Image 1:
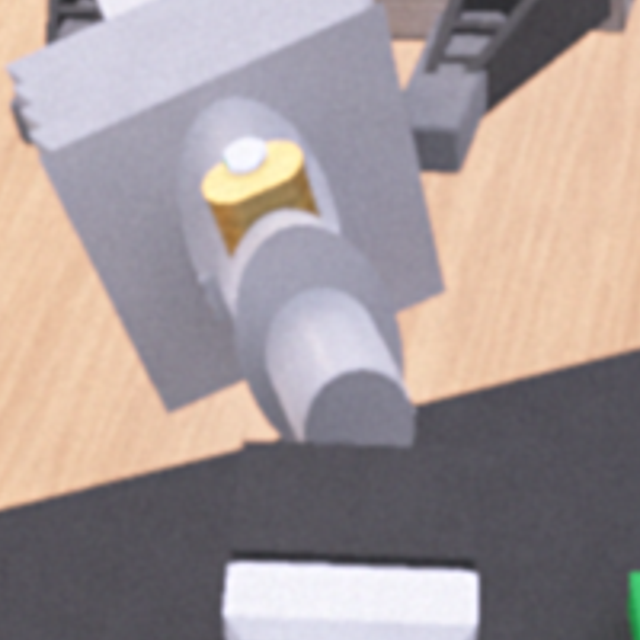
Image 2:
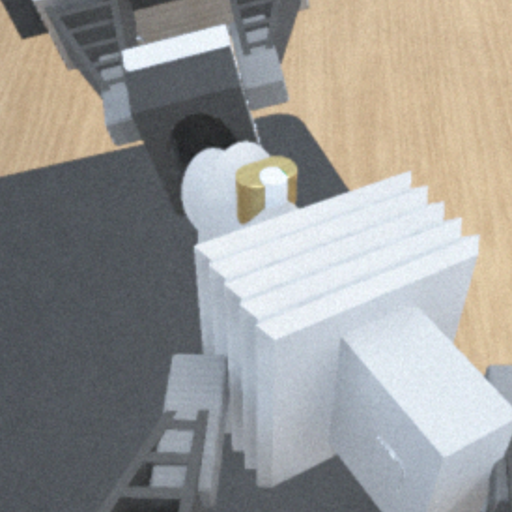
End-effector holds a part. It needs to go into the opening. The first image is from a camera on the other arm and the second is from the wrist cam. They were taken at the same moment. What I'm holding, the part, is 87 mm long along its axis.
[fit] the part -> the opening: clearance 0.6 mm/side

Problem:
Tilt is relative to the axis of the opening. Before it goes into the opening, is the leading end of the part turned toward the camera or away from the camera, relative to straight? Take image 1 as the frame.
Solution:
toward
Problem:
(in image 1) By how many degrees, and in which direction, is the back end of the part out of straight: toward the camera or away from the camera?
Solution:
2°, away from the camera
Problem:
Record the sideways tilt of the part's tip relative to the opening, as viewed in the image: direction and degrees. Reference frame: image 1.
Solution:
Right, 21°
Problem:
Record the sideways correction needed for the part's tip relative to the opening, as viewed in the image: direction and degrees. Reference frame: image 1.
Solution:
Left, 21°
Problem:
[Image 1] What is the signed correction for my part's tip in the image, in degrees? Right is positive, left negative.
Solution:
-21°
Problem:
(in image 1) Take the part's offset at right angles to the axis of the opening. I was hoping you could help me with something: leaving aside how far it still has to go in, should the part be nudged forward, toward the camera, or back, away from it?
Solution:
back
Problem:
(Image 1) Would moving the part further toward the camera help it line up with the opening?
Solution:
No
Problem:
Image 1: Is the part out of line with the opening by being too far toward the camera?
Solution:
Yes
